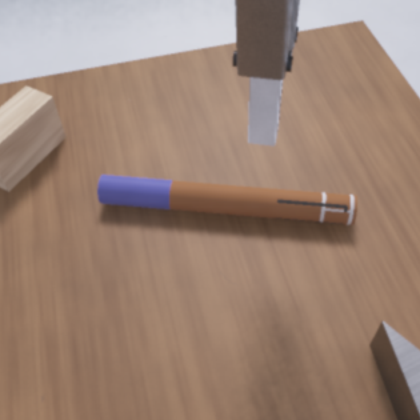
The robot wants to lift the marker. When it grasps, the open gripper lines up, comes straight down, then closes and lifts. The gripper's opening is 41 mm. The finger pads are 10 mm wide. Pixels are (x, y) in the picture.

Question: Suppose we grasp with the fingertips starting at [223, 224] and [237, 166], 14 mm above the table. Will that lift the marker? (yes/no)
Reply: no
